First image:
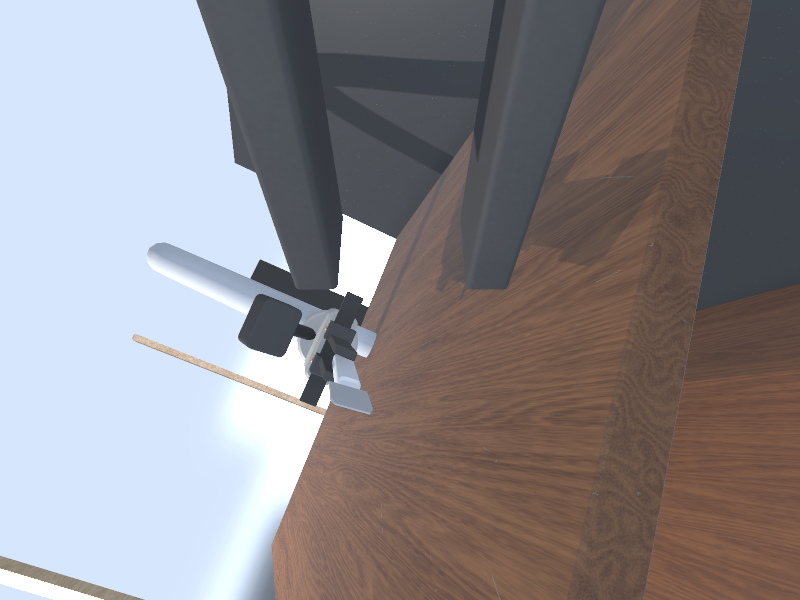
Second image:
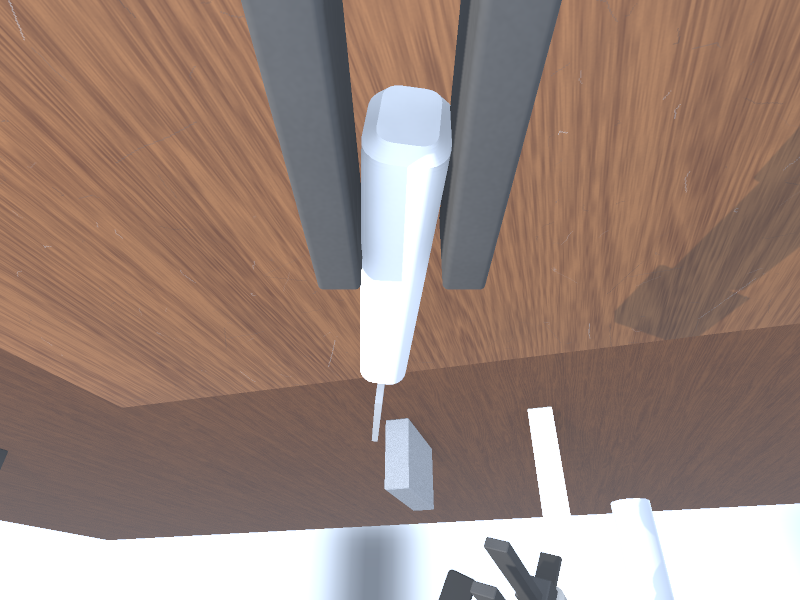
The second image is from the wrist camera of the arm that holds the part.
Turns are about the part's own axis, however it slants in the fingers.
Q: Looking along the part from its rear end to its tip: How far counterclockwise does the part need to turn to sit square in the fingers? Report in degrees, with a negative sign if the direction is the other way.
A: 6
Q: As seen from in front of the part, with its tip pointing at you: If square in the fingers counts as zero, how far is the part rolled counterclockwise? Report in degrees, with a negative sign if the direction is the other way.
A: 6
